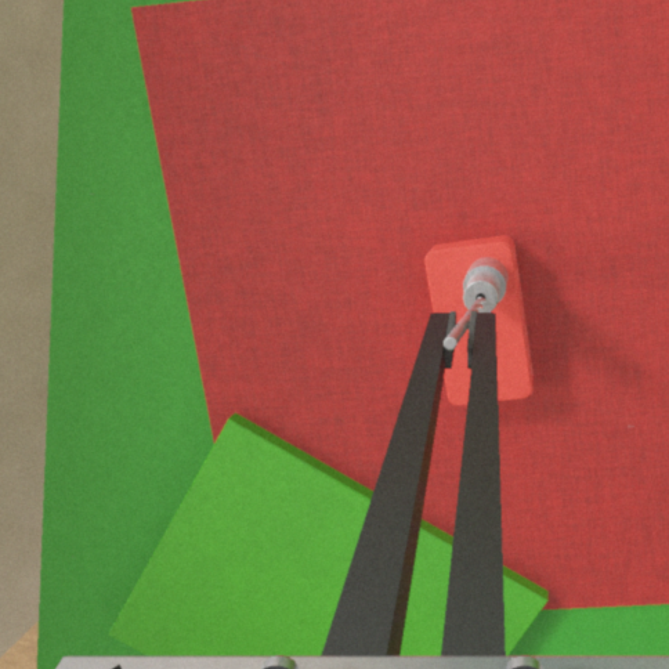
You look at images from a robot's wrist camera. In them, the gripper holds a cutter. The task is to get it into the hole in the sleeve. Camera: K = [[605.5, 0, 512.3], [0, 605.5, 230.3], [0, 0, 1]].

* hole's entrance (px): (480, 298)
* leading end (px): (482, 300)
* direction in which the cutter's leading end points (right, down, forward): [0.09, -0.08, 0.99]
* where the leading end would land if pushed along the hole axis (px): (482, 298)

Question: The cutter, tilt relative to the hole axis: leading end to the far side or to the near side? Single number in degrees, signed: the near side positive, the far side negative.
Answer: -4

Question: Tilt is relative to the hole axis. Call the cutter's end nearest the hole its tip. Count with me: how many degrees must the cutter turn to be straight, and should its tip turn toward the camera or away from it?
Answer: 4 degrees, toward the camera.

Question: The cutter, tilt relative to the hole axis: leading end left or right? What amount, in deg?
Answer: right, 4°

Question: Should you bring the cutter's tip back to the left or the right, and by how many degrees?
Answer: The left, 4°

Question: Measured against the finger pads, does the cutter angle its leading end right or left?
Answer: right

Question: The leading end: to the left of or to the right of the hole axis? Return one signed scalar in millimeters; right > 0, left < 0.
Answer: 0.7

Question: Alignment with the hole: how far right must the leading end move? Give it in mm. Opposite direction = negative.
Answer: -0.7
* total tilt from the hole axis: 6°
